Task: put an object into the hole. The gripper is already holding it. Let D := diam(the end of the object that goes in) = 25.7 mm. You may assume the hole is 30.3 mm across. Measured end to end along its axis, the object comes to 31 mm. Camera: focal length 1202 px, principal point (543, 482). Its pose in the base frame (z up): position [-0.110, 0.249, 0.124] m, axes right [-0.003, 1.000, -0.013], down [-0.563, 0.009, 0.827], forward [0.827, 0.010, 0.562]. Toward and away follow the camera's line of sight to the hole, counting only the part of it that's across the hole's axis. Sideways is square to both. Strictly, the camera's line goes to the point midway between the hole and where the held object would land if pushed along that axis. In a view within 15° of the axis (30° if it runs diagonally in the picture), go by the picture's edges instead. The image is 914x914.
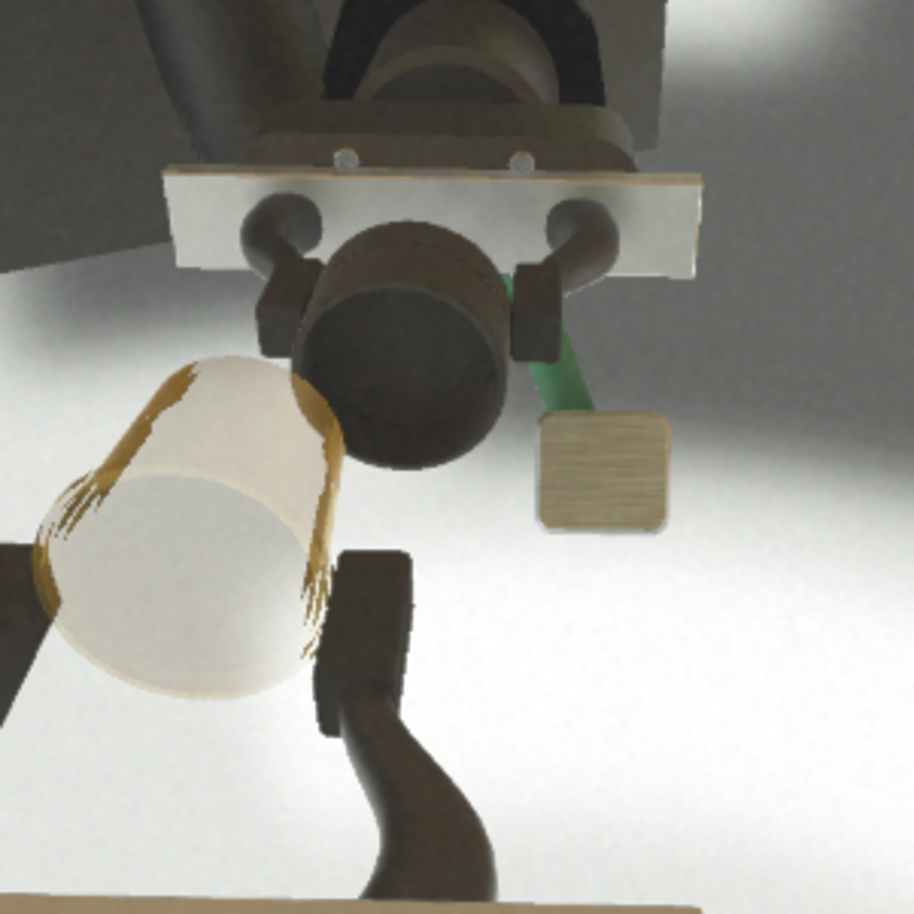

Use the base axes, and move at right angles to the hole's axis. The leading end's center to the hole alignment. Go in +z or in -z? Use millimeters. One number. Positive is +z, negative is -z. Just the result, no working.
+5.0
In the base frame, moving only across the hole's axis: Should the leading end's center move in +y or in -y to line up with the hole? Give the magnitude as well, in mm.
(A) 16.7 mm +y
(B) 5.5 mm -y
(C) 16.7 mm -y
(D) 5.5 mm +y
A
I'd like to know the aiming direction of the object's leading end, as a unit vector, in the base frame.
[1.00, 0.01, 0.02]
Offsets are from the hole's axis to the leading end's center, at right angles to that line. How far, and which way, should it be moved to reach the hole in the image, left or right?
17.4 mm right
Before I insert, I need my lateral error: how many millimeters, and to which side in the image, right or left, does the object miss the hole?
17.4 mm, left
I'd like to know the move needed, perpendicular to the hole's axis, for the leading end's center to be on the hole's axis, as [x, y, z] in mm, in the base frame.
[-0.3, 16.7, 5.0]
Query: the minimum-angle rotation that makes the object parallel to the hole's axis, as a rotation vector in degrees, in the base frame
[0, 0, 0]
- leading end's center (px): (245, 443)
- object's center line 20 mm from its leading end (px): (208, 533)
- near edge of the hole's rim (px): (428, 295)
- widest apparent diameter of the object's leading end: 202 px
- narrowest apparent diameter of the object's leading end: 162 px
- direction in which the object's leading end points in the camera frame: [0.01, -0.55, 0.84]
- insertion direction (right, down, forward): [0.01, -0.55, 0.84]
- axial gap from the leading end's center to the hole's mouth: 26.9 mm
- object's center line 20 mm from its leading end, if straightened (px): (208, 533)
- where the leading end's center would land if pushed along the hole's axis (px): (284, 349)
